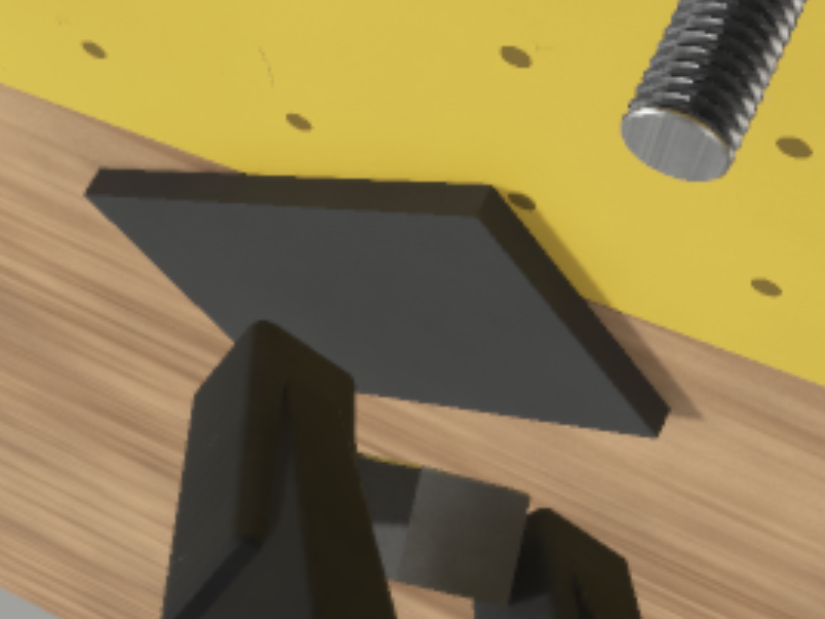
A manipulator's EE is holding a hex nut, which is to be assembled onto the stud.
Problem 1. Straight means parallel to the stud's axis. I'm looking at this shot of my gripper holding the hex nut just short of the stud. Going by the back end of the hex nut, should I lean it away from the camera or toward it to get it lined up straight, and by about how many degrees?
Toward the camera, 16°
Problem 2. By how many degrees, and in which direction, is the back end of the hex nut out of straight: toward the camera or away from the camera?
16°, away from the camera
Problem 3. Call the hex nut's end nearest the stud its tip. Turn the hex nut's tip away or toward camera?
away
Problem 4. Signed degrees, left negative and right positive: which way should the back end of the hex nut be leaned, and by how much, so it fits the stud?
-13°
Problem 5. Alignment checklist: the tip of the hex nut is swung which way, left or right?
left
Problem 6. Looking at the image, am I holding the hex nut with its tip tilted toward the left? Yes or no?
Yes
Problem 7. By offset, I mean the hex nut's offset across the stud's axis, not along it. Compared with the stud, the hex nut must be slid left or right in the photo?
Right
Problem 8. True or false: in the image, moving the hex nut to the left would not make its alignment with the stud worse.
False
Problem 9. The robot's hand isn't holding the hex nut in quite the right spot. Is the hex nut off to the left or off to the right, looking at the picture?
It's off to the left.
